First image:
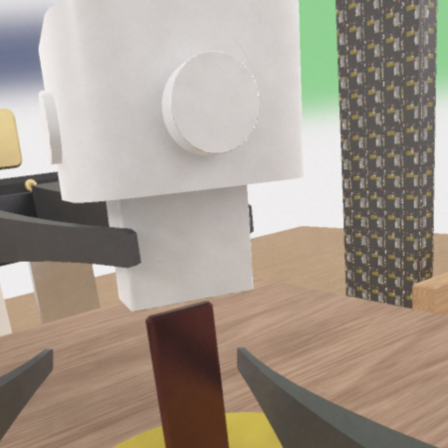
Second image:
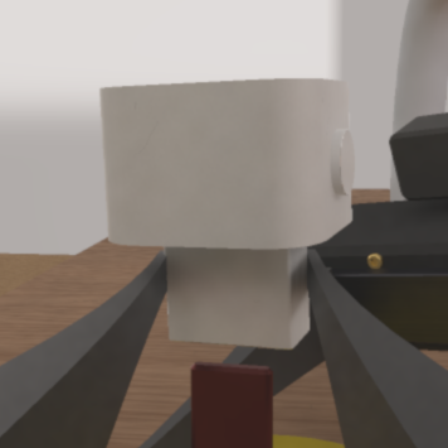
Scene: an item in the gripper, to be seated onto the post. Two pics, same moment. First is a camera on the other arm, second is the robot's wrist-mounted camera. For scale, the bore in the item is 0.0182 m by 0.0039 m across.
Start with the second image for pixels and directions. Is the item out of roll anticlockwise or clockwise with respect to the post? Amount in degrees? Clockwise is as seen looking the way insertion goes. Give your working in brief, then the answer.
Across its bottom, its midline runs from (181, 331) to (302, 339)
Matched to the post, that would run from (178, 333) to (303, 336)
So it's rolled about 7° clockwise
Answer: Clockwise, 7°
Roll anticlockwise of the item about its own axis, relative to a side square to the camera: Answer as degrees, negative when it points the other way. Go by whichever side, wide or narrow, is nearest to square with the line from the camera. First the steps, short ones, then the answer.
Across its bottom, its midline runs from (181, 331) to (302, 339)
Square to the camera, that would run from (174, 339) to (304, 331)
So it's rolled about 22° clockwise
Answer: -22
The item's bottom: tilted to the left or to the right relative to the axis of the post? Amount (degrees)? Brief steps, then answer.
Bottom at (240, 335)
50 mm back along its center line: (230, 100)
If it were straight, that would be at (238, 100)
The difference has a component of 8.8 px to the left
At about 4.82 px/mm, that's 8.8 / 4.82 = 1.8 mm
Its rear end leans asin(1.8 / 50) = 2° that way, so its bottom points to the right
Answer: Right, 2°
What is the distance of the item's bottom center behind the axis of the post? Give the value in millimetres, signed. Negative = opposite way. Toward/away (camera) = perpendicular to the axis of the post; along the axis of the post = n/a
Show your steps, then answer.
The second image: bottom at (240, 335), post at (231, 365)
The first image: bottom at (185, 294), post at (179, 308)
Let g be the gap along the axis, d the offset away from the second image's camera, and s the offset to the right in the second image
s ≈ 1.8 mm
In the second image it looks 6.2 mm out along the axis: 0.94 g + 0.35 d = 6.2
In the first image it looks 1.7 mm across the axis (right is positive): 0.62 d - 0.79 s = 1.7
Solving: g = 4.7 mm, d = 5.0 mm
Answer: 5.0
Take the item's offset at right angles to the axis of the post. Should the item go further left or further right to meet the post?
left
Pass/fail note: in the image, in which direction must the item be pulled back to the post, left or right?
Left
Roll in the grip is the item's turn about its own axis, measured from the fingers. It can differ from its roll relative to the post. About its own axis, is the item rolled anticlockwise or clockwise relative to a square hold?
Clockwise
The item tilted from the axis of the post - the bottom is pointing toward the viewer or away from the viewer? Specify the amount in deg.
0°
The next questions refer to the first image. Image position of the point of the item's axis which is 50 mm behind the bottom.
(161, 49)
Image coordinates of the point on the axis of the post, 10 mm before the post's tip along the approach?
(173, 267)
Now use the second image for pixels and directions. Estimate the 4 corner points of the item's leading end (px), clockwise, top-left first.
(167, 341), (194, 322), (310, 329), (292, 350)
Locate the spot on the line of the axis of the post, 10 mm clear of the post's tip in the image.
(231, 318)
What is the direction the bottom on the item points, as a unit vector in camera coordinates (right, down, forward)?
[0.04, 0.99, 0.10]
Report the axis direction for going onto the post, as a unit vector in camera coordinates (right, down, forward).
[0.00, 0.99, 0.10]
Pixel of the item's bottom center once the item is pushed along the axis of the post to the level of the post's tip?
(240, 356)
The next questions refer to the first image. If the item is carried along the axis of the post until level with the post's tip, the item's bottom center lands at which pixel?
(187, 314)
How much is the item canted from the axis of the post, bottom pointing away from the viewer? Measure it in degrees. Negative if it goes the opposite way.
-1
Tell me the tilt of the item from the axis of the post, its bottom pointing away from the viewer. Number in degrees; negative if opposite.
-1
